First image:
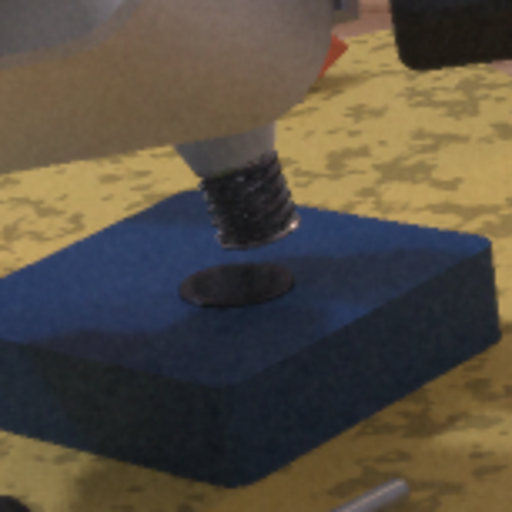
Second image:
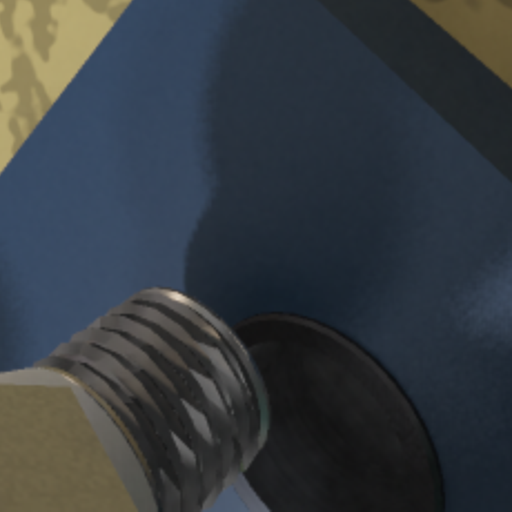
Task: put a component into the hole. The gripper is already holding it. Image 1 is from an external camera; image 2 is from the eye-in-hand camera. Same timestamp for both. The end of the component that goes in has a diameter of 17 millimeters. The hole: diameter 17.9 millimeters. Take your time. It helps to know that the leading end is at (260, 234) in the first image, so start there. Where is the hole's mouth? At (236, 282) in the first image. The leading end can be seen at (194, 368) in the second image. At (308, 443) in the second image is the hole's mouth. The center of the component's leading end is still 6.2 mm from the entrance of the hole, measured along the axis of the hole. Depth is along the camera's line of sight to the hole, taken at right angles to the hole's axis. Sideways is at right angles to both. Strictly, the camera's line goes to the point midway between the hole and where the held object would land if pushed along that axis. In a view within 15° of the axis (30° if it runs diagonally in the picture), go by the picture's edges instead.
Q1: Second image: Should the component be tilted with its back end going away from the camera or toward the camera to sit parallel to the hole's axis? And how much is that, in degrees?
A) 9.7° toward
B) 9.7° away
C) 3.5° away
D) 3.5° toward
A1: A

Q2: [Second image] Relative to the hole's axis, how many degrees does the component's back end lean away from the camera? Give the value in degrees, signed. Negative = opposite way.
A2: 9.7

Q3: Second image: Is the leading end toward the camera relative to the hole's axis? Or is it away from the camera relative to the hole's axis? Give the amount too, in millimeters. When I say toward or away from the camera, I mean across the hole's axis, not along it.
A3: 1.6 mm away

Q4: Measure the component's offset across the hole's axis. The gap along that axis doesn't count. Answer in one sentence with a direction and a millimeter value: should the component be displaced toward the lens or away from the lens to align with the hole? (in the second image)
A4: It should be displaced 1.6 mm toward the lens.

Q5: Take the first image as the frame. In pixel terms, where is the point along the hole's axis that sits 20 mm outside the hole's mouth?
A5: (223, 184)

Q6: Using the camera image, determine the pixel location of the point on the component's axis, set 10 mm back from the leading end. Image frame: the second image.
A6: (128, 425)

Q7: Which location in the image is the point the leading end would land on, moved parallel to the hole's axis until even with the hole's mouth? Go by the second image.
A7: (228, 349)

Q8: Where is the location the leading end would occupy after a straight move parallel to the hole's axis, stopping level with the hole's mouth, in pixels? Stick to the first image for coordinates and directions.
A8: (264, 264)
